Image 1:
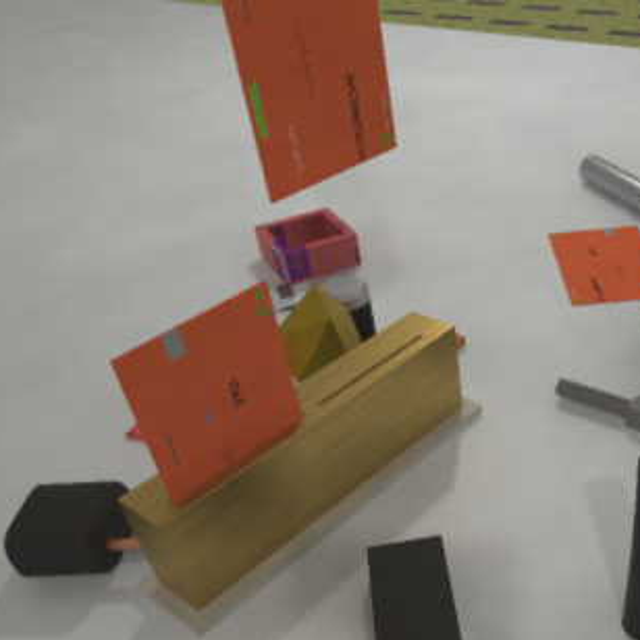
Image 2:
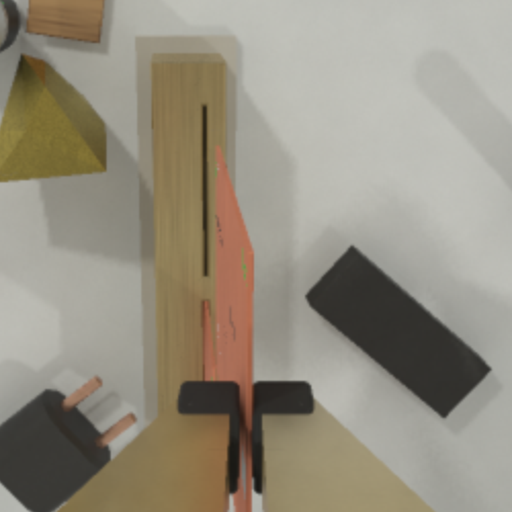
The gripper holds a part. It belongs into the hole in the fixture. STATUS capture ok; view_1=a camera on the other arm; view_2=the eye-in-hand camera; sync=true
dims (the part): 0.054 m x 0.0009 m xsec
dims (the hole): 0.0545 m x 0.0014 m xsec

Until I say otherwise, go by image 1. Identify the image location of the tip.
[337, 173]

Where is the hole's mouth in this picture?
[372, 367]

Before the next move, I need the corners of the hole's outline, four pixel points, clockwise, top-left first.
[319, 401], [417, 336], [420, 337], [322, 402]

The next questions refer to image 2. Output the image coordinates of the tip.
[217, 259]

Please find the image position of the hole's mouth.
[205, 193]

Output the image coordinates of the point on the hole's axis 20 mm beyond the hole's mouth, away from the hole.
[208, 208]

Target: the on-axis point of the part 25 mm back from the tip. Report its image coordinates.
[224, 294]

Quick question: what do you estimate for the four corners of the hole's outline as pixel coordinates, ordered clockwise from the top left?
[202, 108], [207, 108], [208, 274], [203, 274]

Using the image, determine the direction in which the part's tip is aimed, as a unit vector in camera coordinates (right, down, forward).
[-0.08, -0.23, 0.97]

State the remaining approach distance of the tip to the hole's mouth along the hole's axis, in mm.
72.2 mm

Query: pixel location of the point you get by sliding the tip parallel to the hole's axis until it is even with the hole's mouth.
[205, 192]

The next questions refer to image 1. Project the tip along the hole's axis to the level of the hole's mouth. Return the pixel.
[373, 367]

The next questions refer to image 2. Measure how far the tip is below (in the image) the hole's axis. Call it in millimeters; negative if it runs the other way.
-0.3
